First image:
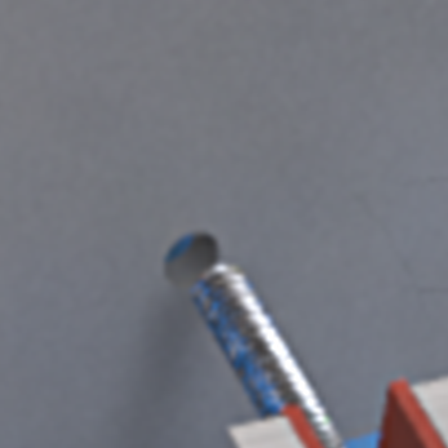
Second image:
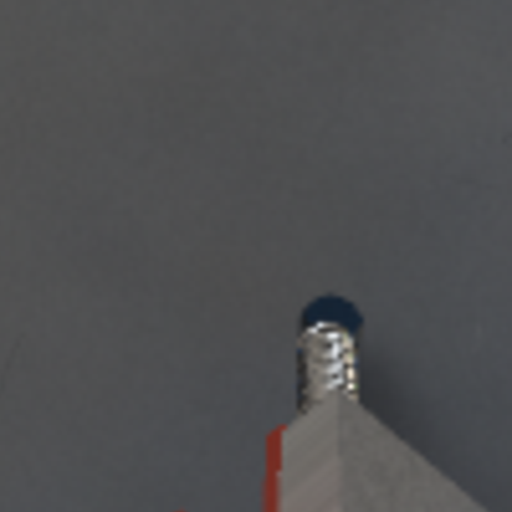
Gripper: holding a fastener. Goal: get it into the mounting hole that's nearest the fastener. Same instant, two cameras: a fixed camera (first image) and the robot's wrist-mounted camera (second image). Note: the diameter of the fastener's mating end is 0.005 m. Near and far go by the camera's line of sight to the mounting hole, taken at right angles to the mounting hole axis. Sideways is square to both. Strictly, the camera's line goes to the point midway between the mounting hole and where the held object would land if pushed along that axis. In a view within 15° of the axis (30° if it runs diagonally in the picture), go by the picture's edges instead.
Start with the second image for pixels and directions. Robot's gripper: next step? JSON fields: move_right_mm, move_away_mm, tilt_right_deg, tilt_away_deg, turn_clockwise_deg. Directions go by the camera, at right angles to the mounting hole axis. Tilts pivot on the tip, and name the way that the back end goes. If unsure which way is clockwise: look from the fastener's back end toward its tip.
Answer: {"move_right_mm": 0.1, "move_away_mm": 0.0, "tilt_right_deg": -7, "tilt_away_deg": -12, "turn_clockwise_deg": 0}
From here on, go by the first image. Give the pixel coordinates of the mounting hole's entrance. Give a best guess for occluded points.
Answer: (191, 260)
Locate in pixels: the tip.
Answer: (217, 284)
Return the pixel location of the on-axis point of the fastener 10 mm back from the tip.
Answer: (262, 363)
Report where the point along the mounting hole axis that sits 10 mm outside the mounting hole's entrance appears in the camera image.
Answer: (247, 315)
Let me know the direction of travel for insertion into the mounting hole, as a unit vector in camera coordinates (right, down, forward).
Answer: [-0.54, -0.54, 0.65]
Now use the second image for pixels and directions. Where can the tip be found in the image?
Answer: (326, 347)
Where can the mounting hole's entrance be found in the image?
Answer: (331, 326)
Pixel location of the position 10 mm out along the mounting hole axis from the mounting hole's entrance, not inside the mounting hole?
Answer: (321, 375)
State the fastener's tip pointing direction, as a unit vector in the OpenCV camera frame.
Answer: [0.00, -0.35, 0.94]
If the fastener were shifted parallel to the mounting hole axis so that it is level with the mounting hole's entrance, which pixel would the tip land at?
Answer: (330, 326)
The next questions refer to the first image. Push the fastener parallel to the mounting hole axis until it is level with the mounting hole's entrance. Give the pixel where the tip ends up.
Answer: (191, 259)
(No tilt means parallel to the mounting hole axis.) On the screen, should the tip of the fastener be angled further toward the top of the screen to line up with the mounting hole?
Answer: No
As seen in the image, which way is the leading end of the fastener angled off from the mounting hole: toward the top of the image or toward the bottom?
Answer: top
